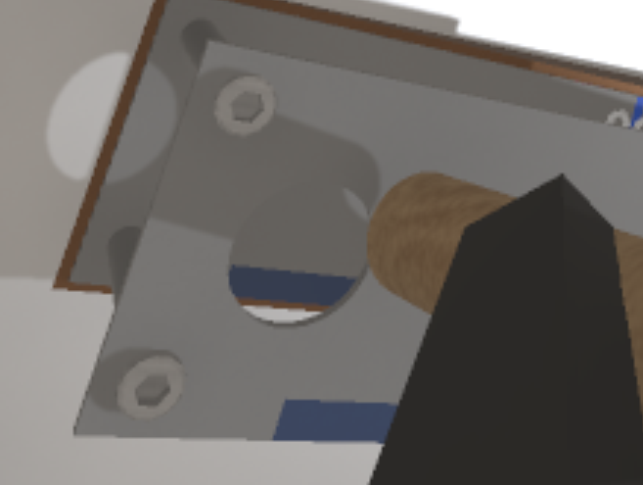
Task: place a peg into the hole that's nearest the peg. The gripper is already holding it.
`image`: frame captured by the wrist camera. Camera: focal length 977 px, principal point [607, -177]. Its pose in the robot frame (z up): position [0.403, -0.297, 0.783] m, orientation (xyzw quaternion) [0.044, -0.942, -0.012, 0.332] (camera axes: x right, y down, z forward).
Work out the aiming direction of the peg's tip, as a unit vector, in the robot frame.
[-0.04, 0.18, -0.98]
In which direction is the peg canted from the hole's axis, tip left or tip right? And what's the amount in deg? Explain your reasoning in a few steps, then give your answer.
Tip at [418, 231]
30 mm back along its center line: [573, 299]
If it were straight, that would be at [534, 362]
The difference has a component of 44.0 px right
At about 11.04 px/mm, that's 44.0 / 11.04 = 4.0 mm
Its tail end leans asin(4.0 / 30) = 8° that way, so its tip points left
=> left, 8°
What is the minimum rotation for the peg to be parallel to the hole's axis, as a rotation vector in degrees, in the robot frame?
[-8, 7, 2]
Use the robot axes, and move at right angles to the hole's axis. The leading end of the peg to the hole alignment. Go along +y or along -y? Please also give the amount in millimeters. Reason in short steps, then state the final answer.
Move right ≈ -11.0 mm, along [-0.98, -0.08, 0.16]
Move toward the bottom of the picture ≈ 2.4 mm, along [-0.07, 1.00, 0.05]
y: -11.0 × -0.08 + 2.4 × 1.0 = 3.3 mm
=> +y, 3.3 mm
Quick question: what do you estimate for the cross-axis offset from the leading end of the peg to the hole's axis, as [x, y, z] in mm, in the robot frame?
[10.6, 3.3, -1.6]
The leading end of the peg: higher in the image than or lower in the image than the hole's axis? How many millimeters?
higher, 2.4 mm
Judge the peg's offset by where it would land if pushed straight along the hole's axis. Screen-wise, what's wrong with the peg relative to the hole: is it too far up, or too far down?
It's too far up on the screen.
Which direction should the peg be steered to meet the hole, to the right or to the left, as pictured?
It should be steered to the left.
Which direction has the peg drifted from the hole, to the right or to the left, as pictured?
It has drifted to the right.
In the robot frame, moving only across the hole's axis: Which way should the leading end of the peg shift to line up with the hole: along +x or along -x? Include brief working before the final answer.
Move right ≈ -11.0 mm, along [-0.98, -0.08, 0.16]
Move toward the bottom of the picture ≈ 2.4 mm, along [-0.07, 1.00, 0.05]
x: -11.0 × -0.98 + 2.4 × -0.07 = 10.6 mm
=> +x
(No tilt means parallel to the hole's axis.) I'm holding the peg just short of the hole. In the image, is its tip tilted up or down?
Down
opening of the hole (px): [304, 254]
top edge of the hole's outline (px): [304, 182]
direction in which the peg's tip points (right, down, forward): [-0.60, 0.14, 0.79]
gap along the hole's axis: 6.1 mm
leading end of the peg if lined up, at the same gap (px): [316, 276]
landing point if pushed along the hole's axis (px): [401, 212]
